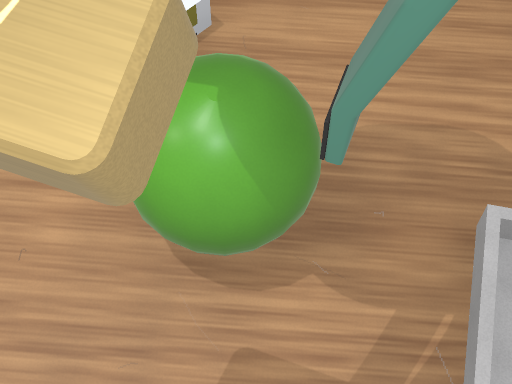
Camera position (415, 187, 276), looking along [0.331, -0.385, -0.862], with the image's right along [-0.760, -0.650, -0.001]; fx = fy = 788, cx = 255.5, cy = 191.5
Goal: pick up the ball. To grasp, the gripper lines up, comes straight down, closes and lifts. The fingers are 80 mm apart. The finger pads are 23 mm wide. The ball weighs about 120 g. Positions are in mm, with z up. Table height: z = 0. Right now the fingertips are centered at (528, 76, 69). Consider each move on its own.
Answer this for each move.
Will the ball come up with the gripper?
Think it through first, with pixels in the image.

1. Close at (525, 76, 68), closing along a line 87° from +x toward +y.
Open fingertips: (129, 179) and (302, 36)
Their height above the table: 68 mm
Way in: clear.
The fingers overlap it by 5 mm from their tips.
They meet a corner or a slope.
That's too steep for friction to hold.
Answer: No

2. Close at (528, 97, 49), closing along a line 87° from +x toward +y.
Open fingertips: (86, 247) and (257, 102)
Their height above the table: 49 mm
Way in: a finger hits the ball at (265, 76).
Answer: No
